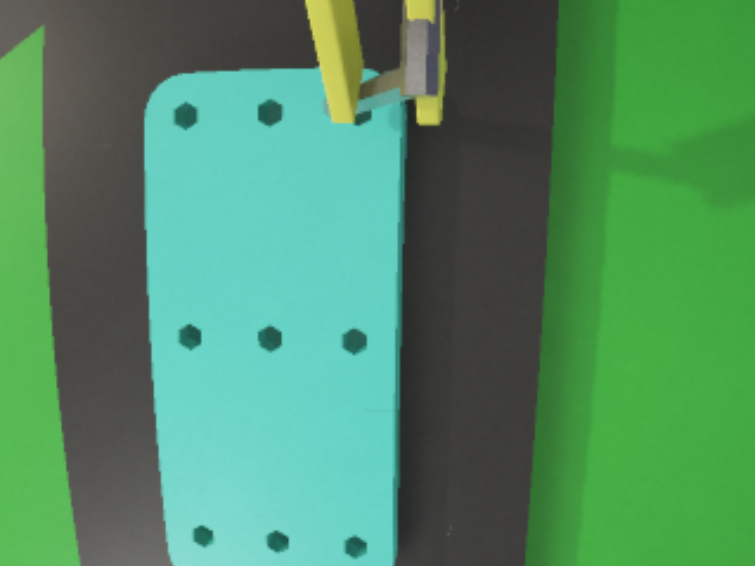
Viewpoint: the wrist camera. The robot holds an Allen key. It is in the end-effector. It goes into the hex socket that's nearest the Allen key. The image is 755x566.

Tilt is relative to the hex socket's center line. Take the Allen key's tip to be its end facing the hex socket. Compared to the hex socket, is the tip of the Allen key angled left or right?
Left.

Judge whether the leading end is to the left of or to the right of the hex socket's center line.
left

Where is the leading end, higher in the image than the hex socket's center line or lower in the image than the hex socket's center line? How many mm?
0.8 mm higher

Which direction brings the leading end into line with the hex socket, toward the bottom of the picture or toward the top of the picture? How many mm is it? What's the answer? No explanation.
0.8 mm down

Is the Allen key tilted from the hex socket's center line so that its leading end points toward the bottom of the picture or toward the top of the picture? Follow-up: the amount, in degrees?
1.4° down

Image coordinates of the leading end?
(335, 106)

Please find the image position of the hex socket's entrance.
(358, 111)

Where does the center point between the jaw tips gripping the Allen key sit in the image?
(390, 95)

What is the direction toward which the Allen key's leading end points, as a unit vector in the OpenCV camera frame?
[-0.36, -0.31, 0.88]

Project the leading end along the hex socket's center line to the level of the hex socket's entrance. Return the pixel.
(342, 108)
